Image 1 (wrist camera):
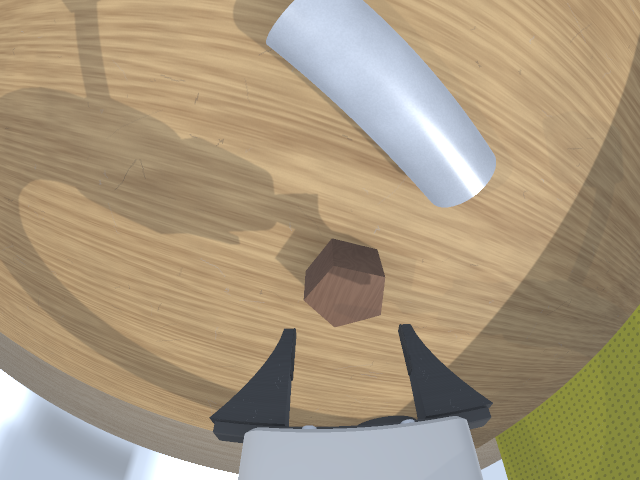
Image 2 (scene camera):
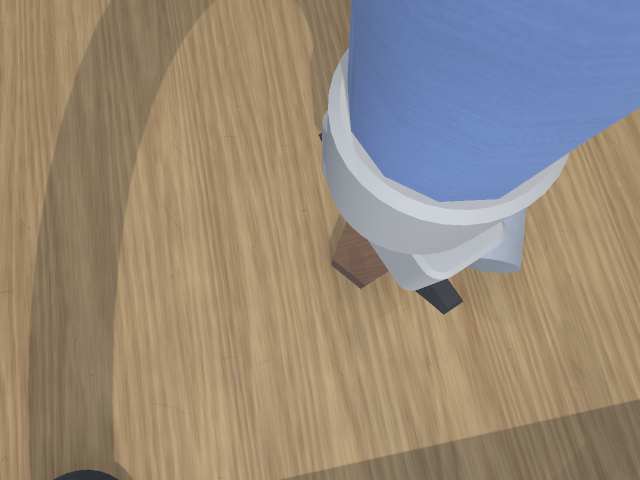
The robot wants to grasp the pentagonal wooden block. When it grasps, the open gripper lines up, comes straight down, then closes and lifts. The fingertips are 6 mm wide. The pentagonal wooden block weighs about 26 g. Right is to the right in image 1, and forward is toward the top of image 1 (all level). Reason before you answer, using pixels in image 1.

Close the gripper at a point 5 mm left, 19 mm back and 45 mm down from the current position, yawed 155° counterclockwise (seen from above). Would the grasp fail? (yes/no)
Open fingertips: (297, 286) and (368, 308)
Their height above the table: 9 mm
Way in: clear.
The fingers overlap it by 19 mm from their tips.
They meet a corner or a slope.
That's too steep for friction to hold.
Answer: yes
